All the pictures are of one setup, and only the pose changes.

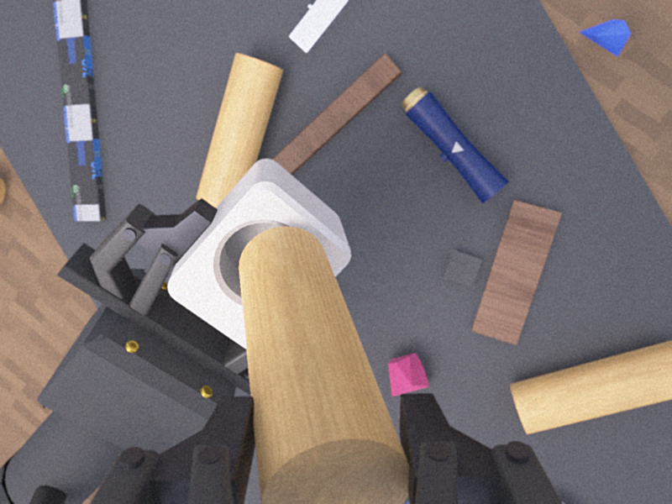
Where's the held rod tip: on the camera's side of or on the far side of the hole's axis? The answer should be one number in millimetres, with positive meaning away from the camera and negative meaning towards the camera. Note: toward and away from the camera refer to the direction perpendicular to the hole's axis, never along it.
-1.0
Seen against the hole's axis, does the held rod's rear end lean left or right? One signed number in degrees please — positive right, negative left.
6
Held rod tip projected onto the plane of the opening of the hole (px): x=283, y=263
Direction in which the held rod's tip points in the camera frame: [-0.20, -0.46, 0.86]

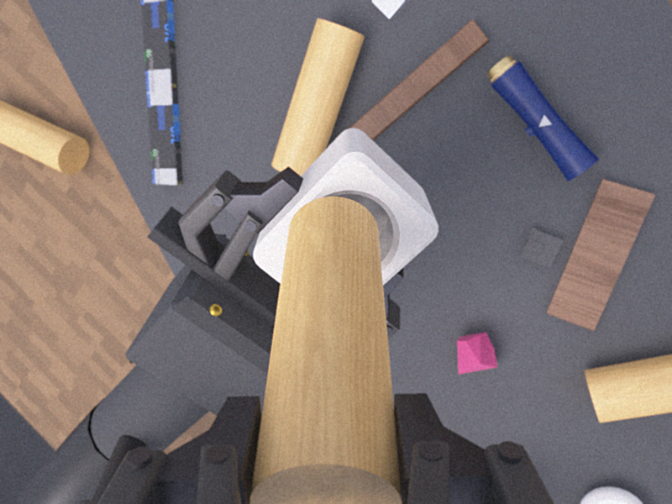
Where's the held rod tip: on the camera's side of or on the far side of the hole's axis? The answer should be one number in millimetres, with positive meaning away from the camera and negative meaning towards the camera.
-2.9
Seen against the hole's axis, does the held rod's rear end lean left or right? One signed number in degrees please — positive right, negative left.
-1
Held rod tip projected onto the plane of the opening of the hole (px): x=333, y=230
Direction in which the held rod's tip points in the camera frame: [0.01, -0.61, 0.80]

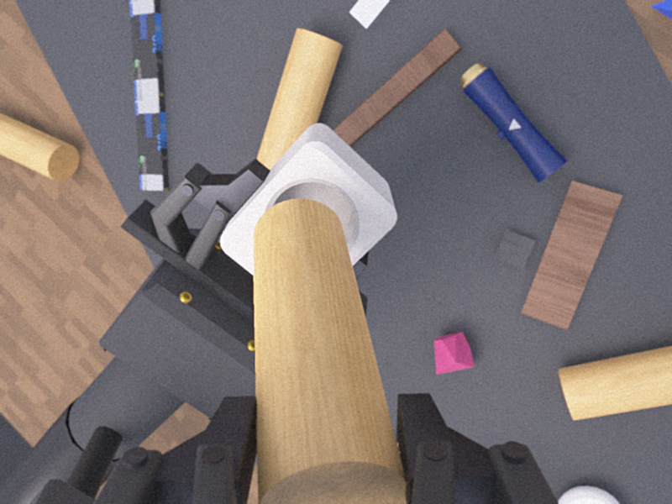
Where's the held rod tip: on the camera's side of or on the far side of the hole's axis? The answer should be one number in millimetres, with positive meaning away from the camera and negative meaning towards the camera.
-0.2
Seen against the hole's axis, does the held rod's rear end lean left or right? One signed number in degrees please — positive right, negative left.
10
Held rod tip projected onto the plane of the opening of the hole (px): x=301, y=222
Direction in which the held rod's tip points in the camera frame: [-0.13, -0.60, 0.79]

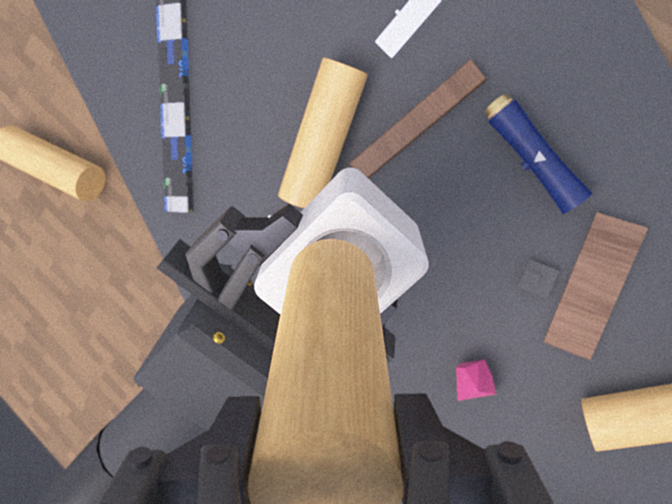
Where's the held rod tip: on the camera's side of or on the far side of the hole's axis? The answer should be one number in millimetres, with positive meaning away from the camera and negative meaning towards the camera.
-1.1
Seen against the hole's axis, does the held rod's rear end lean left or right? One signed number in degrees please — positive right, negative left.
1
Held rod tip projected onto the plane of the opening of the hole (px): x=332, y=268
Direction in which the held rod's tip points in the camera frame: [0.01, -0.40, 0.92]

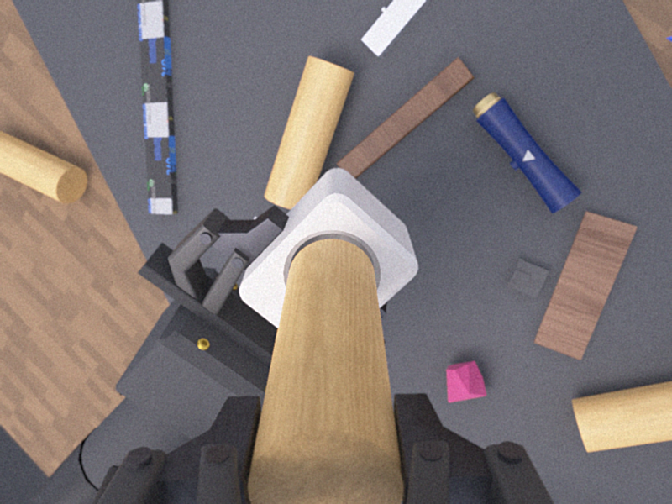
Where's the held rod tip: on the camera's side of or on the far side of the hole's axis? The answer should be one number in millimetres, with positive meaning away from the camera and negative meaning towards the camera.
0.0
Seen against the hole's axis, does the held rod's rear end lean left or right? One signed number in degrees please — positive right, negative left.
0
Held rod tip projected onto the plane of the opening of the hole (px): x=331, y=275
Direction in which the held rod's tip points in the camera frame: [0.01, -0.40, 0.92]

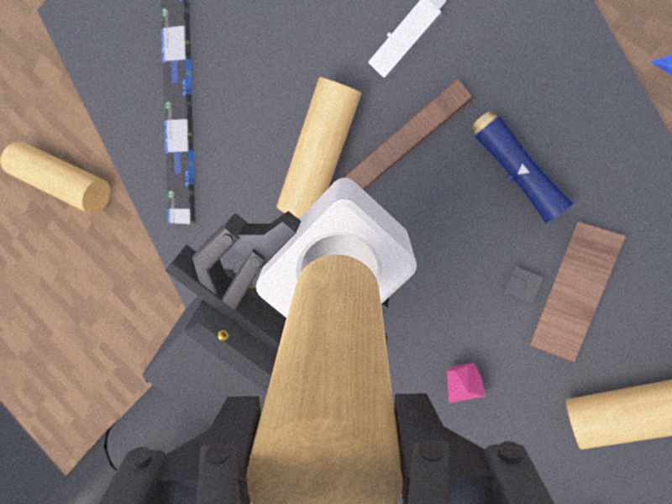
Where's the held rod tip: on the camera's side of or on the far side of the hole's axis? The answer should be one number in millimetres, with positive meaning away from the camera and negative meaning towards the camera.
-2.5
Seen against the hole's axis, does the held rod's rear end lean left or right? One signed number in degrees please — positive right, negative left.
0
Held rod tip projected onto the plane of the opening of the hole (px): x=338, y=267
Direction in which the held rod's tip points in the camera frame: [0.03, -0.32, 0.95]

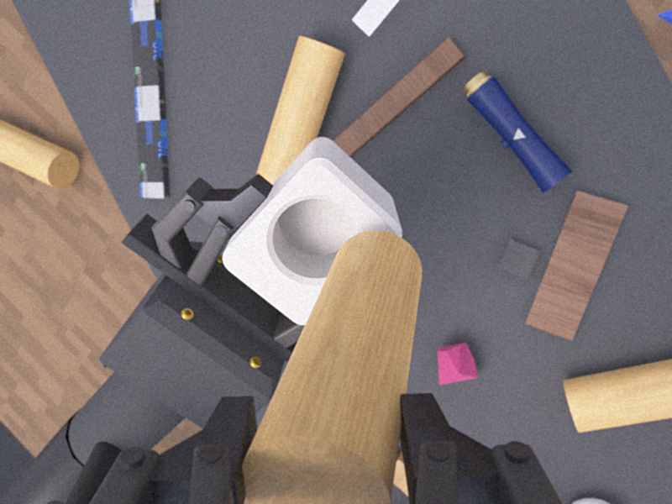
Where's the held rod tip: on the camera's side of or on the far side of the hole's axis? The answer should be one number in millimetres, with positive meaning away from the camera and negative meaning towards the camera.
8.2
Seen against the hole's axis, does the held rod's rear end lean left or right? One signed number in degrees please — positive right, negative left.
-11
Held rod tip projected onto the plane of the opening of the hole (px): x=376, y=261
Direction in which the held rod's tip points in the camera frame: [0.20, -0.44, 0.87]

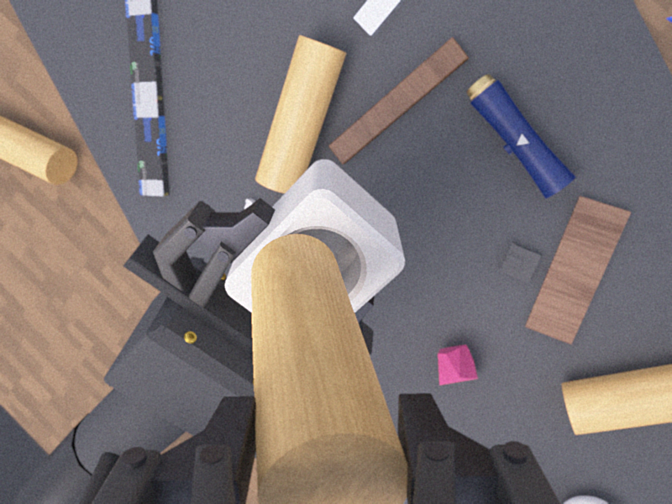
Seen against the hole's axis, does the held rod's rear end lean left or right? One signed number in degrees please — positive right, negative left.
9
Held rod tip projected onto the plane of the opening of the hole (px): x=295, y=270
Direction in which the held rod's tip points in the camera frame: [-0.15, -0.42, 0.89]
